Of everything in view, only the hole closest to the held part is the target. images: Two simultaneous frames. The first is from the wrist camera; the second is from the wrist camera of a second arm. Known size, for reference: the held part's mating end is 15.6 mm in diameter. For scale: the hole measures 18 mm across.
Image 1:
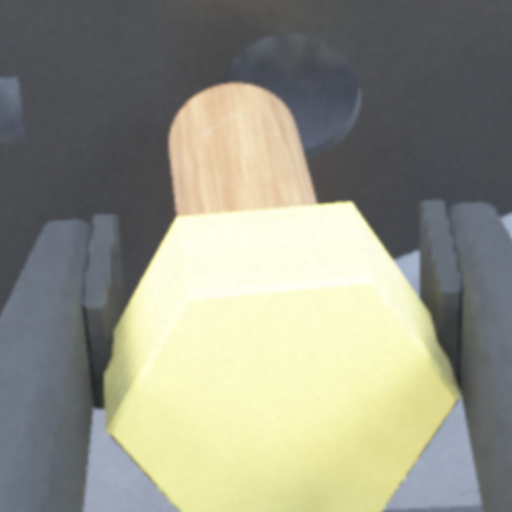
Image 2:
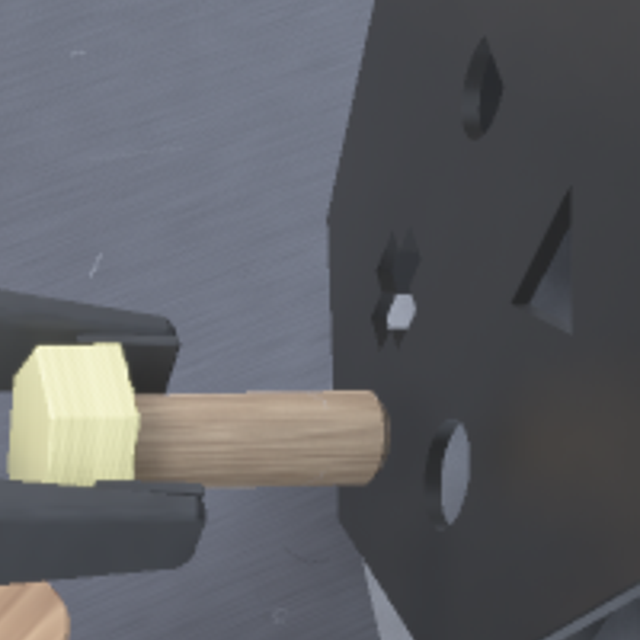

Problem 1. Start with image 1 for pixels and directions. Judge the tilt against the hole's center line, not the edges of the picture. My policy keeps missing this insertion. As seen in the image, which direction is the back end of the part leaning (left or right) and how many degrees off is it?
Right, 4.8 degrees
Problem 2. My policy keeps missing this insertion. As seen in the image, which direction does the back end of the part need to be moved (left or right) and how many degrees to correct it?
Left, 4.8 degrees
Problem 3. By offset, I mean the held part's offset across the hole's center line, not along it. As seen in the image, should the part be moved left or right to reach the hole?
Right
